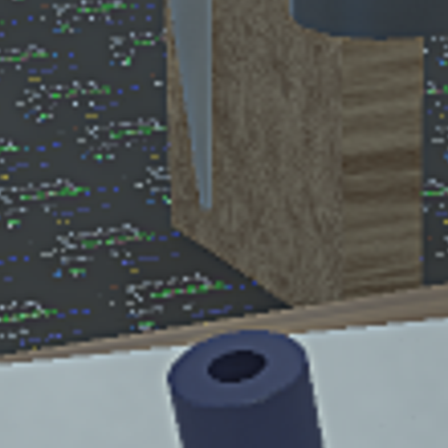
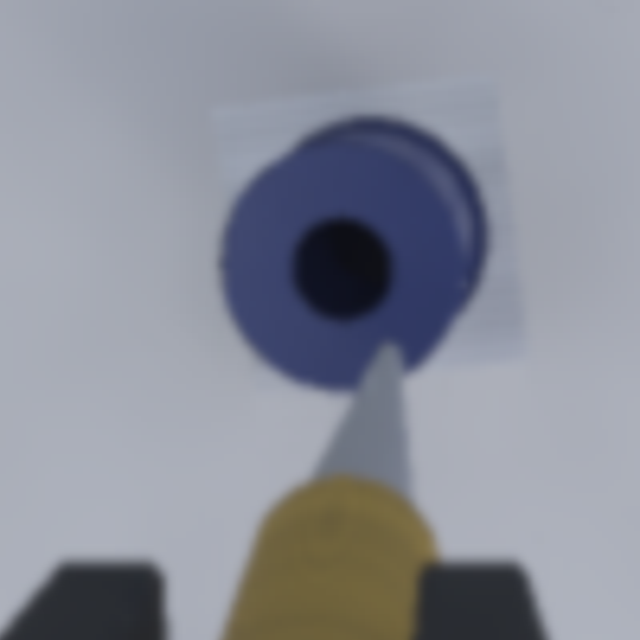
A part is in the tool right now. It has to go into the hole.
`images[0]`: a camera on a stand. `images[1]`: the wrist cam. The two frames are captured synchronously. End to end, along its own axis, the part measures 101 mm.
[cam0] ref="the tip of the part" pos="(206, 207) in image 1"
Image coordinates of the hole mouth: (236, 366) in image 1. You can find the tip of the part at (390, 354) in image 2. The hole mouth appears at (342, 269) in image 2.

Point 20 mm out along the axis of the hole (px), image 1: (215, 256)
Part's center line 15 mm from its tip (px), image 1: (199, 116)
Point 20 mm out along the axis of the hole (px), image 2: (325, 287)
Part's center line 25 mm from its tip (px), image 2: (371, 442)
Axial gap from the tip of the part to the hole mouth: 24.7 mm
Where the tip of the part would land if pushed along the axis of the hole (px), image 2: (402, 324)
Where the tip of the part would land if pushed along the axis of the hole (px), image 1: (233, 342)

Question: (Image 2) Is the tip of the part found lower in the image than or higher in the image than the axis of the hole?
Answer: Lower

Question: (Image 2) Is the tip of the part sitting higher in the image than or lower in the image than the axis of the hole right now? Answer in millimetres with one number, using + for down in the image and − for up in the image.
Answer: 5.0

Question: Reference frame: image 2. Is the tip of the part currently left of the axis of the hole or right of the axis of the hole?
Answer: Right

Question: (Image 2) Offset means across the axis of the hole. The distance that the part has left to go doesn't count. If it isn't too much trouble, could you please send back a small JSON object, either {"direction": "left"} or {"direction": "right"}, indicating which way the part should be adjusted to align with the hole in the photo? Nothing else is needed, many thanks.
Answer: {"direction": "left"}

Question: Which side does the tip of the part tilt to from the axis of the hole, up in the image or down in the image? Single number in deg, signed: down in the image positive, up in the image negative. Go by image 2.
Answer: -7.9

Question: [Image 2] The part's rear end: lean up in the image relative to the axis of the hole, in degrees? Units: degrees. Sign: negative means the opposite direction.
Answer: -7.9
